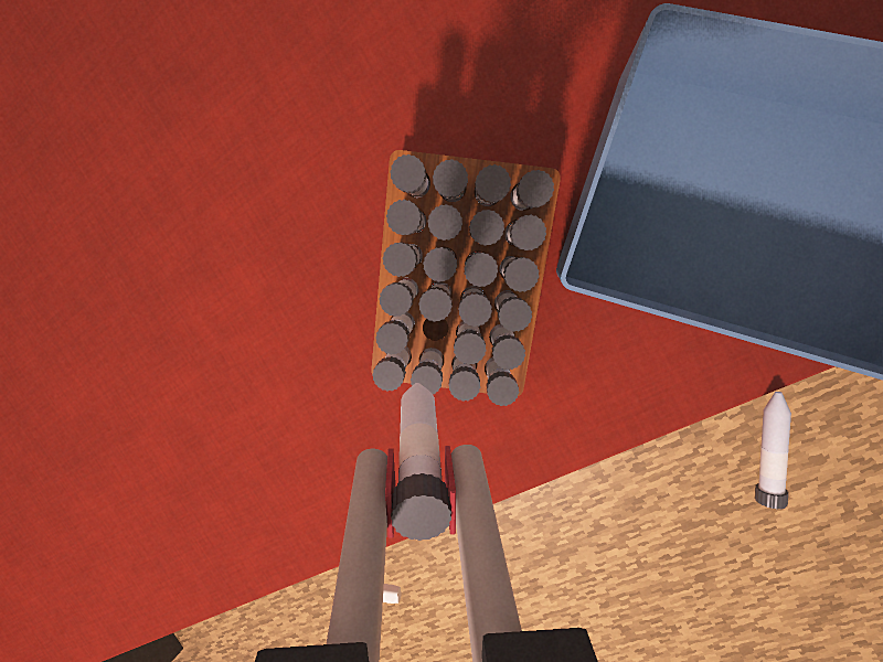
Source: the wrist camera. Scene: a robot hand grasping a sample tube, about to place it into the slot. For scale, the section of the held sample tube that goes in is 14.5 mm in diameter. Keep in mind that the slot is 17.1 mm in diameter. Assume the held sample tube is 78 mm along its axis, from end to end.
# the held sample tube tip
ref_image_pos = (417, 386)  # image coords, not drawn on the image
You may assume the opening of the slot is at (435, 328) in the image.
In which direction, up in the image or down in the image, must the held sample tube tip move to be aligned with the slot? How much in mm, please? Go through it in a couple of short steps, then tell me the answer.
Tip at (417, 386), slot at (435, 328)
Gap along the axis ≈ 89.9 mm
Pushed straight in, it lands at (431, 340)
Its miss has a component of 12.9 px down in the image
Scale that way ≈ 1.48 px/mm
Offset = 12.9 / 1.48 = 8.7 mm
Answer: up, 8.7 mm
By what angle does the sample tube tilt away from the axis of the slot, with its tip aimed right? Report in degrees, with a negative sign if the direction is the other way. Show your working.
Tip at (417, 386)
50 mm back along its center line: (419, 457)
If it were straight, that would be at (402, 433)
The difference has a component of 15.9 px right
At about 2.81 px/mm, that's 15.9 / 2.81 = 5.7 mm
Its tail end leans asin(5.7 / 50) = 7° that way, so its tip points left
Answer: -7
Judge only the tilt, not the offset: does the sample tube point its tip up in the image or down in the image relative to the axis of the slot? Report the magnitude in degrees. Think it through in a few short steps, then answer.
Tip at (417, 386)
50 mm back along its center line: (419, 457)
If it were straight, that would be at (402, 433)
The difference has a component of 24.7 px down in the image
At about 2.59 px/mm, that's 24.7 / 2.59 = 9.5 mm
Its tail end leans asin(9.5 / 50) = 11° that way, so its tip points up in the image
Answer: up, 11°
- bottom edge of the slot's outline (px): (435, 340)
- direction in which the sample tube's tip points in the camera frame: [-0.06, -0.41, 0.91]
